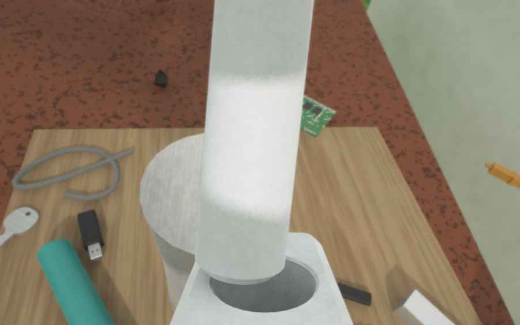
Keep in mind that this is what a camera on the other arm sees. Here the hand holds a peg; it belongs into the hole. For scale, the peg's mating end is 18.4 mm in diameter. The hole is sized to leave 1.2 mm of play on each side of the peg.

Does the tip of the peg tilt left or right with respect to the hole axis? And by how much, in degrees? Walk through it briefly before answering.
Tip at [239, 268]
50 mm back along its center line: [263, 16]
If it were straight, that would be at [235, 7]
The difference has a component of 27.3 px right
At about 5.49 px/mm, that's 27.3 / 5.49 = 5.0 mm
Its rear end leans asin(5.0 / 50) = 6° that way, so its tip points left
Final answer: Left, 6°
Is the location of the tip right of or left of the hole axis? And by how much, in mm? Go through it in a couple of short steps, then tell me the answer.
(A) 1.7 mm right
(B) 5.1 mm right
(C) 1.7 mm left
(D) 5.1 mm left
Tip at [239, 268], hole at [264, 278]
Gap along the axis ≈ 1.4 mm
Pushed straight in, it lands at [239, 274]
Its miss has a component of 24.8 px left
Scale that way ≈ 4.87 px/mm
Offset = 24.8 / 4.87 = 5.1 mm
Final answer: D
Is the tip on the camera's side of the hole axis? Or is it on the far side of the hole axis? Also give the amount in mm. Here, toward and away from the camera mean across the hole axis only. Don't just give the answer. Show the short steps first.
Tip at [239, 268], hole at [264, 278]
Gap along the axis ≈ 1.4 mm
Pushed straight in, it lands at [239, 274]
Its miss has a component of 4.2 px away from the camera
Scale that way ≈ 2.57 px/mm
Offset = 4.2 / 2.57 = 1.6 mm
Final answer: Far side, 1.6 mm
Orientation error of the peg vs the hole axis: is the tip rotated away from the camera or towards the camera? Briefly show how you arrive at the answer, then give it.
If it were straight, the peg would be seen about 61° from end-on
It's seen about 66° from end-on
Its rear end leans 66 - 61 = 5° away from the camera, so its tip points towards the camera
Final answer: Towards
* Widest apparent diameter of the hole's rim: 104 px
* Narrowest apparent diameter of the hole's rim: 56 px
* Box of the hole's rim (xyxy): [212, 254, 316, 310]
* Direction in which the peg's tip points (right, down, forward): [-0.10, 0.99, 0.12]
